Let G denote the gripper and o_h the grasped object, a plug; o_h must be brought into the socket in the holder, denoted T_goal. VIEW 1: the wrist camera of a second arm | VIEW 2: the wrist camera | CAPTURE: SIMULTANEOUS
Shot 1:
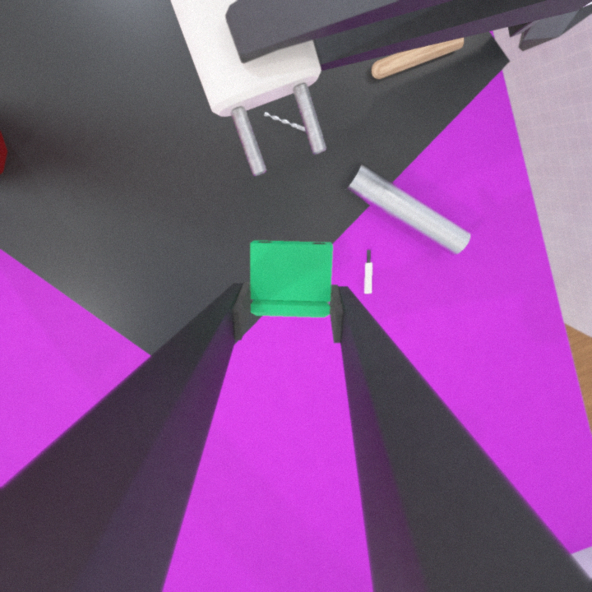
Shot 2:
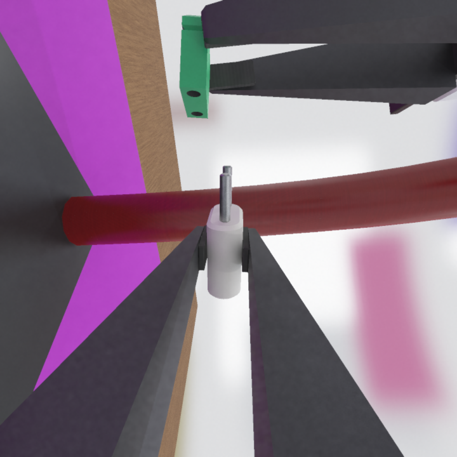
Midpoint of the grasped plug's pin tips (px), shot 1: [290, 163]
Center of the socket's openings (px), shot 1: [292, 242]
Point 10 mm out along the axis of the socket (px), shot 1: [292, 213]
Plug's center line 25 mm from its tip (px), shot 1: [260, 74]
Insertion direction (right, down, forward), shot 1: [-0.02, 0.97, 0.25]
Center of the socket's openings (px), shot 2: [195, 104]
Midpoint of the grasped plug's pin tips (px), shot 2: [226, 169]
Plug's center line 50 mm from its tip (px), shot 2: [225, 275]
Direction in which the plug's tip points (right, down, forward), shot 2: [0.02, -0.93, -0.36]
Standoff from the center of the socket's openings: 25.3 mm
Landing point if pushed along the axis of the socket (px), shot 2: [228, 107]
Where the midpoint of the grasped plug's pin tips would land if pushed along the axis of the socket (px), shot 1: [288, 247]

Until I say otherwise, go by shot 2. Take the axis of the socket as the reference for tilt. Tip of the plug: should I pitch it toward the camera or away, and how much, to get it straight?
Away, 20°

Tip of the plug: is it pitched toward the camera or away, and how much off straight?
Toward, 20°

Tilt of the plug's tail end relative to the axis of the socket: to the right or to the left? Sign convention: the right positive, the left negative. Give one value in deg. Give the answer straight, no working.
3

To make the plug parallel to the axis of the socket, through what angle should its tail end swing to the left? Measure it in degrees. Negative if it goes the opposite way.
3

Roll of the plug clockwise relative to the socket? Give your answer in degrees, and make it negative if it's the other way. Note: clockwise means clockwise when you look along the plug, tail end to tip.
-4

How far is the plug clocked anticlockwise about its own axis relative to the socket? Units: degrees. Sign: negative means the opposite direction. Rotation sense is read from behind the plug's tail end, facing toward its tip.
4

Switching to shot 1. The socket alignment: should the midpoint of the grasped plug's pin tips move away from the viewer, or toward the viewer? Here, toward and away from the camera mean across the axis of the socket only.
Away

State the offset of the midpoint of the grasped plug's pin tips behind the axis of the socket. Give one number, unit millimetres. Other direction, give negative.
-13.5

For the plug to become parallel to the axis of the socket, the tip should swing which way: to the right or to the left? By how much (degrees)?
Left, 20 degrees

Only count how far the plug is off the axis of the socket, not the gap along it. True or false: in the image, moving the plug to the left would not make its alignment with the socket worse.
False

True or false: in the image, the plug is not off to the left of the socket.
False
